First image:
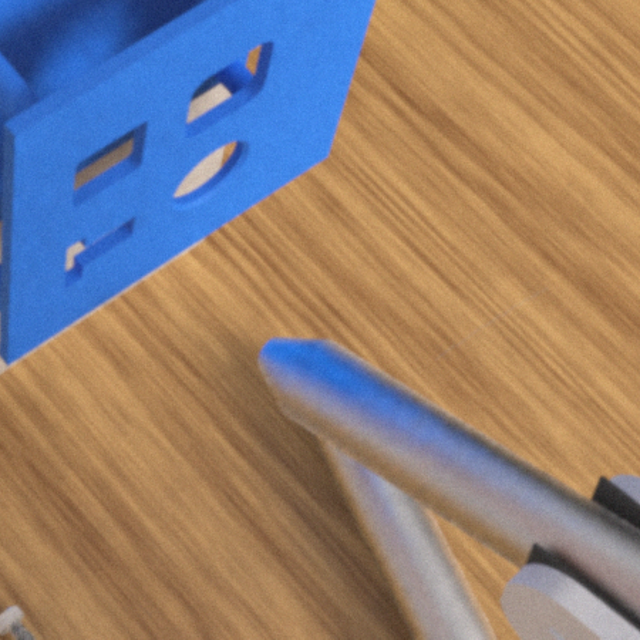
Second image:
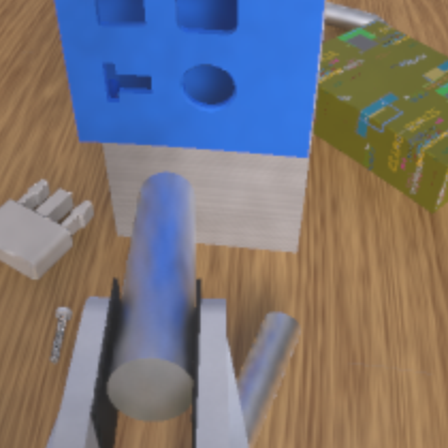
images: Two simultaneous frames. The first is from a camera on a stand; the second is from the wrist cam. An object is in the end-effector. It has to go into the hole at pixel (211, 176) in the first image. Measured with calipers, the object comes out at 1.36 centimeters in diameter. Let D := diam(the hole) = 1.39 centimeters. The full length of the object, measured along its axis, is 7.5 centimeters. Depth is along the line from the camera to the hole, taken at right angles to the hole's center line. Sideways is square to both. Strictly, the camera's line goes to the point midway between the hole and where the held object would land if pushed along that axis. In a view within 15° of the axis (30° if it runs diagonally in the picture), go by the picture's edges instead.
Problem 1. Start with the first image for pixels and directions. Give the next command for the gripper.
Swing the object's back end 15° to the left and 13° further from the camera, pivoting on its tip. Shift the object 11.3 mm to the right and 8.8 mm nearer to the camera. Then slide it straight in.
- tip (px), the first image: (269, 352)
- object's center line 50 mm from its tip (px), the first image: (536, 522)
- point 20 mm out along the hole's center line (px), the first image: (293, 268)
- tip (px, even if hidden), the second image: (167, 183)
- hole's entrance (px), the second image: (208, 88)
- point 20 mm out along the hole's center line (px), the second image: (196, 133)
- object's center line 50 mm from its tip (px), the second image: (158, 297)
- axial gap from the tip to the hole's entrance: 25.3 mm
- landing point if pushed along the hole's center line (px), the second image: (184, 123)
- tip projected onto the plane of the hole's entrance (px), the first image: (169, 237)
